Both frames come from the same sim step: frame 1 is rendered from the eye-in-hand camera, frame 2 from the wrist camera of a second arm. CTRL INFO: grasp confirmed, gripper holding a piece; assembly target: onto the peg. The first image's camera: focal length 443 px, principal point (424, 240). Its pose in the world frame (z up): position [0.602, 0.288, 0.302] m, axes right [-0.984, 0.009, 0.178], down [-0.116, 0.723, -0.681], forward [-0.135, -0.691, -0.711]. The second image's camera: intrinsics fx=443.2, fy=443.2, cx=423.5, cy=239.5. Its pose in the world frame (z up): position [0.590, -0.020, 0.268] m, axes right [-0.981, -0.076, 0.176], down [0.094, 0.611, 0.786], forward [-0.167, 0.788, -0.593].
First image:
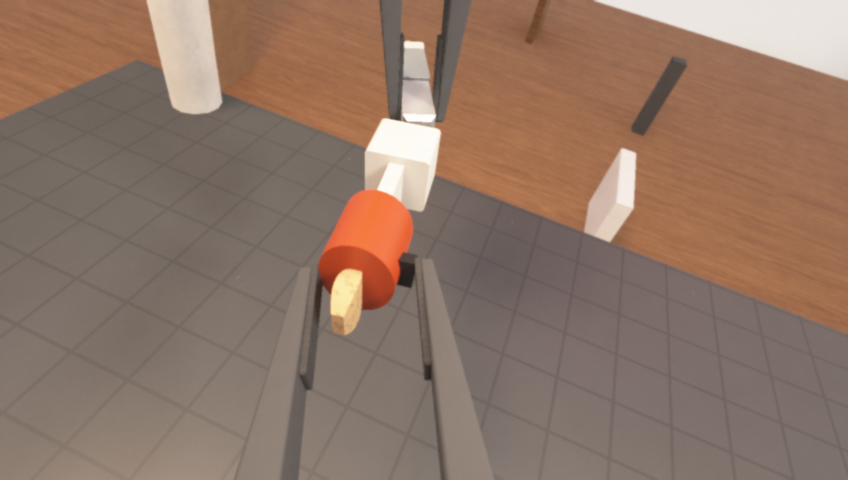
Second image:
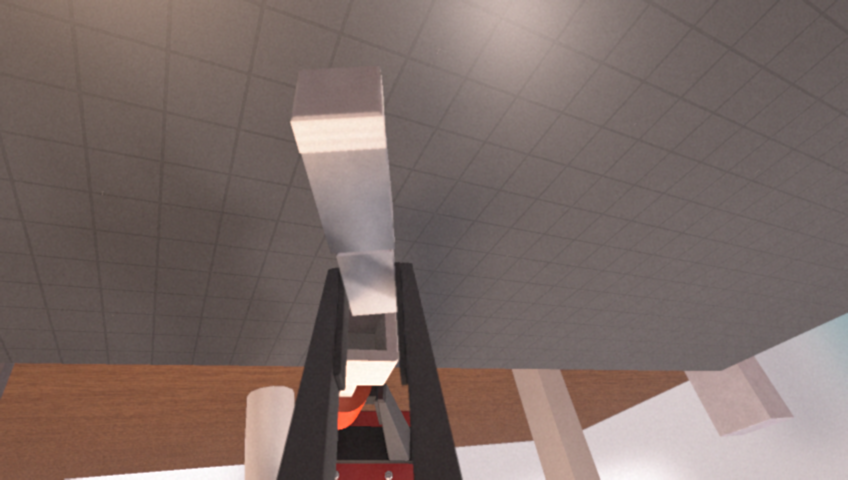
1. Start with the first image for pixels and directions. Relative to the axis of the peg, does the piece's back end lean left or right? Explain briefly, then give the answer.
Leading end at (409, 148)
50 mm back along its center line: (376, 229)
If it were straight, that would be at (419, 231)
The difference has a component of 41.5 px left
At about 2.88 px/mm, that's 41.5 / 2.88 = 14.4 mm
Its back end leans asin(14.4 / 50) = 17° that way, so its leading end points right
Answer: Left
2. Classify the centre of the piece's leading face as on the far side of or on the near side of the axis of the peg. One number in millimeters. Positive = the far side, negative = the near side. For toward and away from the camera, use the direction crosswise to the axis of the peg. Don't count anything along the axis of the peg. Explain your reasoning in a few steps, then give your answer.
The first image: leading end at (409, 148), peg at (418, 131)
The second image: leading end at (364, 329), peg at (375, 297)
Let g be the gap along the axis, d the offset away from the first image's camera, and s the offset to the right in the first image
s ≈ -5.2 mm
In the first image it looks 6.4 mm out along the axis: 0.54 g + 0.84 d + 0.02 s = 6.4
In the second image it looks 10.8 mm out along the axis: 0.52 g - 0.81 d + 0.27 s = 10.8
Solving: g = 17.8 mm, d = -3.7 mm
Answer: -3.7
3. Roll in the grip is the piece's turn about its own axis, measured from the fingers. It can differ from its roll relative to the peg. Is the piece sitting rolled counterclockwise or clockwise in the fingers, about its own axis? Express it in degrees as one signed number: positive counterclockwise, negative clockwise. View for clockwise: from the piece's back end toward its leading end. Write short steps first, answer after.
Across its leading end, its midline runs from (380, 143) to (437, 154)
Square in the fingers, that would run from (380, 145) to (437, 152)
So it's rolled about 6° clockwise
Answer: -6
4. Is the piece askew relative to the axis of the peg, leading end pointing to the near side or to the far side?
Far side
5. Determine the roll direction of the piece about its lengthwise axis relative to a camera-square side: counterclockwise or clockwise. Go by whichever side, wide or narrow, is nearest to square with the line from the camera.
Counterclockwise
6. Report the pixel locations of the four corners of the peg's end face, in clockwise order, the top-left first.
(407, 120), (431, 121), (429, 142), (406, 141)
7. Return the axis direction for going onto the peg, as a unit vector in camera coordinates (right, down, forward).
[-0.09, -0.72, 0.69]
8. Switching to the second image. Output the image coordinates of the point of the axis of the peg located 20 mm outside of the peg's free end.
(380, 324)
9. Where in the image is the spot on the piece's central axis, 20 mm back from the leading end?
(355, 351)
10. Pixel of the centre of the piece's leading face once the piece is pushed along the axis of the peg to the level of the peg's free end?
(358, 305)
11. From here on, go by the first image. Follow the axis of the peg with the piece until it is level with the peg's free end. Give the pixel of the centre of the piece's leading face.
(406, 126)
